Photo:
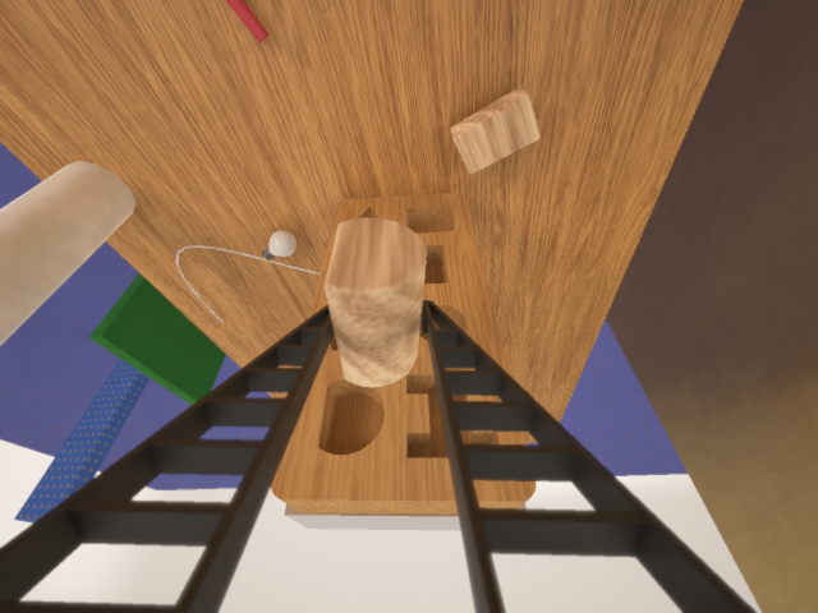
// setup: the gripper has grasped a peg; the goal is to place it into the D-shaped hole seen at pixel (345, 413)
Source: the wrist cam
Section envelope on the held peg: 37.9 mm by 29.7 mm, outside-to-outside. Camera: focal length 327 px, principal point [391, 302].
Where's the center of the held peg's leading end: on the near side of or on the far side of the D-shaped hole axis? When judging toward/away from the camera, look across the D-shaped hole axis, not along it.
far side
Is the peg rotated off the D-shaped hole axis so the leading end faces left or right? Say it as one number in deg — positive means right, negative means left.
-4
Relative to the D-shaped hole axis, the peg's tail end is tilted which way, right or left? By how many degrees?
right, 4°
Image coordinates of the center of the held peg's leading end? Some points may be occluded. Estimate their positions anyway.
[374, 348]
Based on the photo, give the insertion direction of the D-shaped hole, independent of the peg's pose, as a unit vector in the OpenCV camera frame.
[0.08, 0.67, 0.74]
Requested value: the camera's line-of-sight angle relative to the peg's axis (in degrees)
35°
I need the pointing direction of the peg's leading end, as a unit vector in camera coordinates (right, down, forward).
[0.01, 0.68, 0.74]
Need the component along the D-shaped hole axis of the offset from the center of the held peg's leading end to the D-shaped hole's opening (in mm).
38.9 mm
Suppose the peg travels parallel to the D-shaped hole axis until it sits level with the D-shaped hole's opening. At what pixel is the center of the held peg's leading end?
[382, 390]
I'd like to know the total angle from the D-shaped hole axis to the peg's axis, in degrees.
4°
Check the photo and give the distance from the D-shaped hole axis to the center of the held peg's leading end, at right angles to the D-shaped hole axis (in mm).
21.9 mm
